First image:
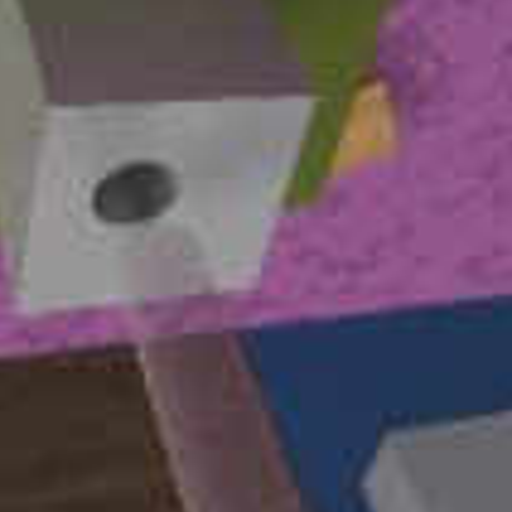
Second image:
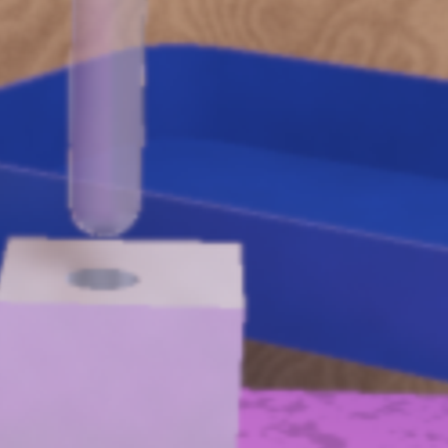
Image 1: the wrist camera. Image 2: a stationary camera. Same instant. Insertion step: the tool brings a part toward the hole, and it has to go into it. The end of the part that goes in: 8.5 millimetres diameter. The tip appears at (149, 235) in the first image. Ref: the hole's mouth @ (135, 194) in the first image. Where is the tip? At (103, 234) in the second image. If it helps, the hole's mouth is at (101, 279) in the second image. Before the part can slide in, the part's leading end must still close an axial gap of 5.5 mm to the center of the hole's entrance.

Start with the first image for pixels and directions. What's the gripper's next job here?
It's lined up and straight, so guide it straight in.
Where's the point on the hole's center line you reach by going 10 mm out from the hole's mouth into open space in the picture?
(160, 270)
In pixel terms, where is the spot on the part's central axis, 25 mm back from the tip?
(225, 458)
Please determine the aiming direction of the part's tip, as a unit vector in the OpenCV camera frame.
[-0.37, -0.64, 0.68]
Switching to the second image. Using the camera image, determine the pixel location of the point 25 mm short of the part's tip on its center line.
(108, 25)
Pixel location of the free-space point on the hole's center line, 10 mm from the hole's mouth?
(103, 198)
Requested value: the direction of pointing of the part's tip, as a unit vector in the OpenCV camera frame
[0.00, 0.92, 0.40]
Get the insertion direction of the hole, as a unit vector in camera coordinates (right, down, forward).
[0.00, 0.91, 0.41]
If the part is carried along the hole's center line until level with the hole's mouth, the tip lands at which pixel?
(102, 278)
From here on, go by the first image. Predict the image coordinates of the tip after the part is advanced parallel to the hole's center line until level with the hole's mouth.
(136, 195)
